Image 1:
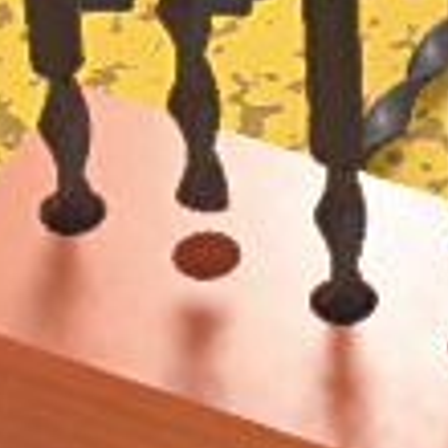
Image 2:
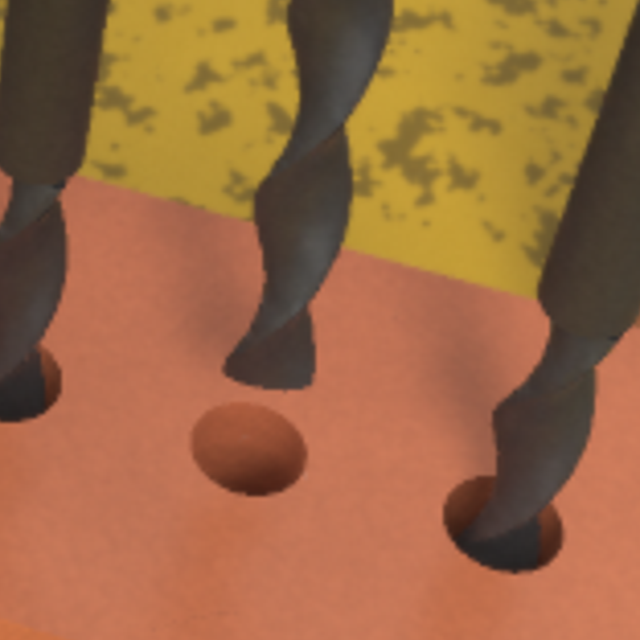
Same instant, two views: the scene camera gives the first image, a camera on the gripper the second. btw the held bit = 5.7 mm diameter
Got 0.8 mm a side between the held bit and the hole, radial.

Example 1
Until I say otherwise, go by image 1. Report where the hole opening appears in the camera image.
(206, 255)
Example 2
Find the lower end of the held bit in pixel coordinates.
(203, 203)
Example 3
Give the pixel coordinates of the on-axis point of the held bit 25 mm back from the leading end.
(186, 42)
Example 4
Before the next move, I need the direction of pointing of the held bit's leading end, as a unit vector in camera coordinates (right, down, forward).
[0.03, 0.65, 0.76]
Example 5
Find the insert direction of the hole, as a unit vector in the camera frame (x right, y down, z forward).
[0.02, 0.72, 0.69]
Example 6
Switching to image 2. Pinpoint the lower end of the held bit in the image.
(267, 374)
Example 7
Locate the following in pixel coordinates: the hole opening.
(248, 448)
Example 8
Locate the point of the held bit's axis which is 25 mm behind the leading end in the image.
(330, 58)
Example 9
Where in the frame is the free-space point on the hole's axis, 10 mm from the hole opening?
(273, 349)
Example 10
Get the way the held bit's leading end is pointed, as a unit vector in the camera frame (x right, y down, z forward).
[0.00, 0.77, 0.64]
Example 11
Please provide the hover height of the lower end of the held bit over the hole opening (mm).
7.6 mm
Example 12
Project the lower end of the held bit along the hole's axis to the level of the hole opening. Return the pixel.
(248, 449)
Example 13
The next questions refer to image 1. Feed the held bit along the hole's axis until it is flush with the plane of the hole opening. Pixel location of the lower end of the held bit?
(206, 255)
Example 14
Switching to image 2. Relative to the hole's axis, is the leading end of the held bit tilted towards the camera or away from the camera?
Towards
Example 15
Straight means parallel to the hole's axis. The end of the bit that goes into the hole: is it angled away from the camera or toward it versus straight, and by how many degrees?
Toward the camera, 6°
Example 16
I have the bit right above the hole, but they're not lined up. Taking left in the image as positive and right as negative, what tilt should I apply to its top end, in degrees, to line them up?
-2°
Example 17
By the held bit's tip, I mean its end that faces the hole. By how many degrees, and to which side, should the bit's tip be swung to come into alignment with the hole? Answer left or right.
2 degrees, left
